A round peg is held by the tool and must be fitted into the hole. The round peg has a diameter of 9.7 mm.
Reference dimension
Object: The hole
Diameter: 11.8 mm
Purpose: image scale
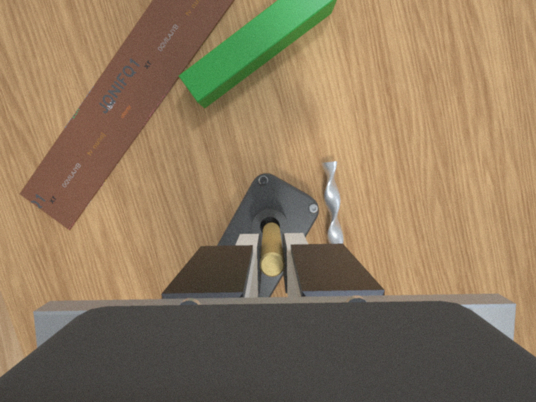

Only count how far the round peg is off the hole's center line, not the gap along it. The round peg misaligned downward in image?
Yes
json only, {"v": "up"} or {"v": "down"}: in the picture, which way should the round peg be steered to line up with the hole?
{"v": "up"}
